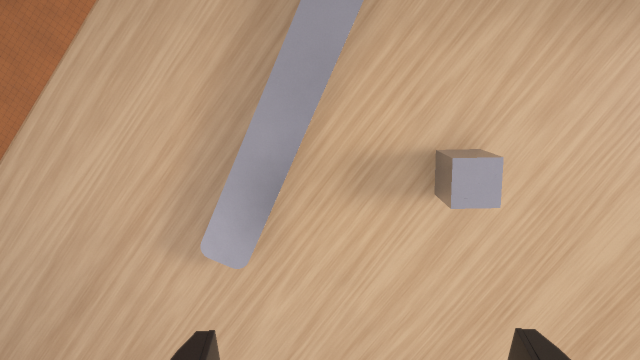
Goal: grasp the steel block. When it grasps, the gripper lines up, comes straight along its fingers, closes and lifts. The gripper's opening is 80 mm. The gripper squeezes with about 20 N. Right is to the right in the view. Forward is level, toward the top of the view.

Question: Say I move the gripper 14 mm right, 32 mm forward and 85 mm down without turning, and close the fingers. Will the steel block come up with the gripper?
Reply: No

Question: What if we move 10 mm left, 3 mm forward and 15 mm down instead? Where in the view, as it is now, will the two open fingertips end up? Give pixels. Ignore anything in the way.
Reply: [196, 311] and [456, 309]

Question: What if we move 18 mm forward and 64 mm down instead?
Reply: [254, 217] and [447, 215]
